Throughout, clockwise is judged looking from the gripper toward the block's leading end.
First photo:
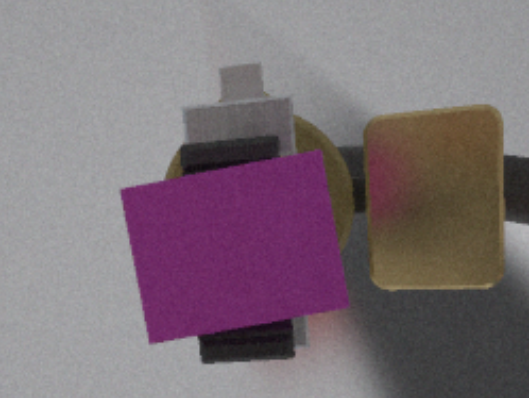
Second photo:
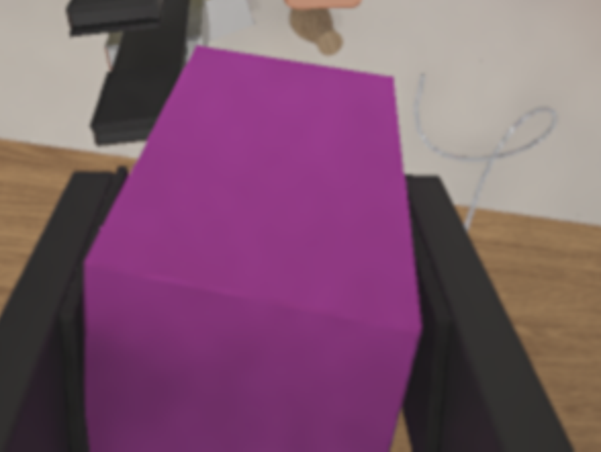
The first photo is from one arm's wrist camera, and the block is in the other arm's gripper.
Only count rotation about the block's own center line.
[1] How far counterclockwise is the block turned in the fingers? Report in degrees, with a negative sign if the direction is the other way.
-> -5
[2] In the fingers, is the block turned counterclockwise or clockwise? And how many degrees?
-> clockwise, 5 degrees
